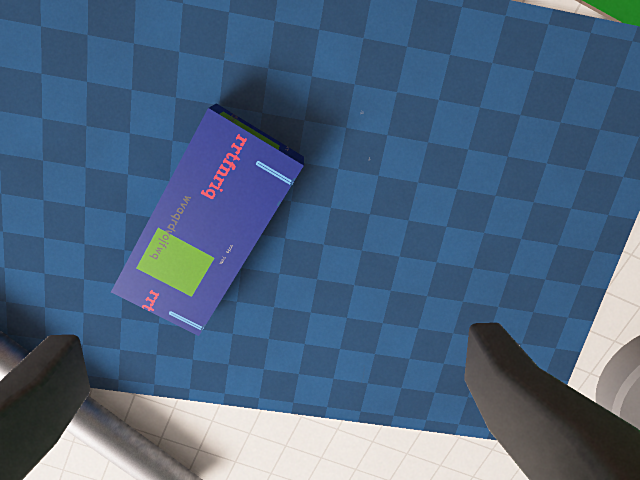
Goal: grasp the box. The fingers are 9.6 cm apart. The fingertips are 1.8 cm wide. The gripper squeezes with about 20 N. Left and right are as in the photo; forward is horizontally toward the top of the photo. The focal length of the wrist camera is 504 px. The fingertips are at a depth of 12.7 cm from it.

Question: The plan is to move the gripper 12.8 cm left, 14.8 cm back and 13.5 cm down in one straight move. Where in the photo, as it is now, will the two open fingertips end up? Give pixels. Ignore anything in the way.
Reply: [3, 445] and [164, 440]

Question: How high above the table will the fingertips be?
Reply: 1.8 cm

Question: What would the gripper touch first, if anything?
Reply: Nothing
